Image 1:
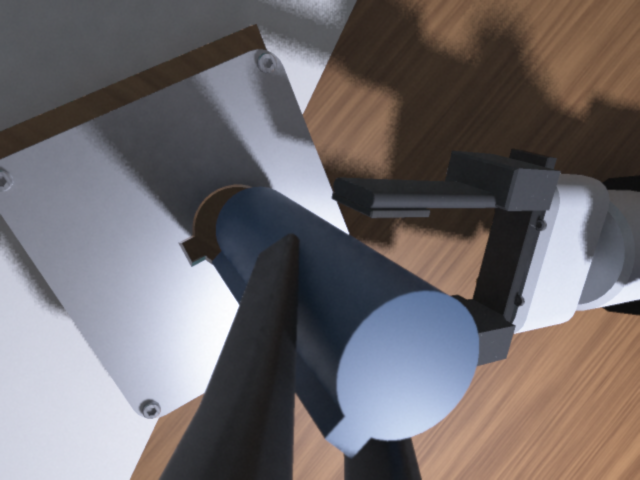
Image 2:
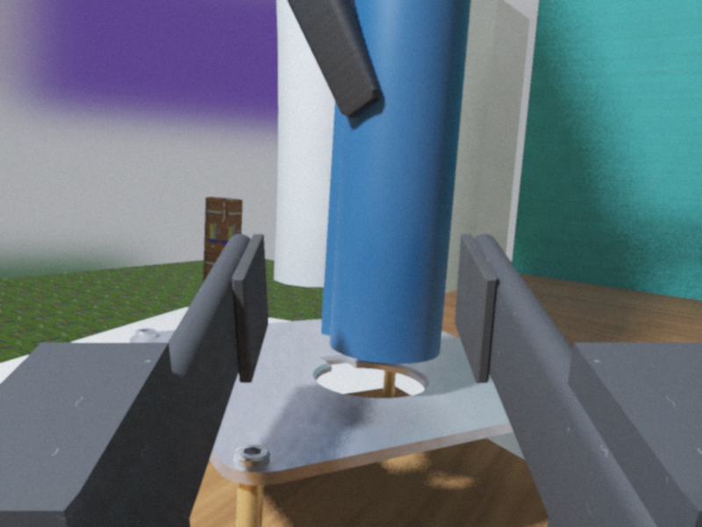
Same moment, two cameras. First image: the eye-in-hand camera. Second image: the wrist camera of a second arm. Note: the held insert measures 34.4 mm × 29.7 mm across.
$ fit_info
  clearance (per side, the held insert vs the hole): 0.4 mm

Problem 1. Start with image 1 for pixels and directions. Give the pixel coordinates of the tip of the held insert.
(257, 228)
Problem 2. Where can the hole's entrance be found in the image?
(237, 228)
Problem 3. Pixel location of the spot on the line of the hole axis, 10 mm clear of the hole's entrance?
(243, 235)
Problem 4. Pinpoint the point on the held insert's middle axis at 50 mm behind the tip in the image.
(307, 273)
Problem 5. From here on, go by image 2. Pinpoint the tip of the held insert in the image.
(384, 346)
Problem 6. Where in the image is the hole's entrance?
(370, 377)
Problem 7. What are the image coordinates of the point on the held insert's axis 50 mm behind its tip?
(398, 158)
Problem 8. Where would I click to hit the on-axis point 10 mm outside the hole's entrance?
(373, 342)
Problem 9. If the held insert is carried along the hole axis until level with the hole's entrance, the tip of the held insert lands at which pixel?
(381, 383)
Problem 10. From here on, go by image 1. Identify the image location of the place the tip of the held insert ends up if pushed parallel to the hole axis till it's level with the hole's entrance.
(250, 221)
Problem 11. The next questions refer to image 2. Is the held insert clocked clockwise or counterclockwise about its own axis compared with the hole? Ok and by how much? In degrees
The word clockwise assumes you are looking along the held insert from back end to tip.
Counterclockwise, 20 degrees
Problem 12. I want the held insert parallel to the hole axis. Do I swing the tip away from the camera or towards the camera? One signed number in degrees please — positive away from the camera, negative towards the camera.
0
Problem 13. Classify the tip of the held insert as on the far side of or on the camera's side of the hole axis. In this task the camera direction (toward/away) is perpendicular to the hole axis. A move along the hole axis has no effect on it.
Camera's side
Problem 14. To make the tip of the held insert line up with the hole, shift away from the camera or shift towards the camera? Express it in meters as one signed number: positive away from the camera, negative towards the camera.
0.0045
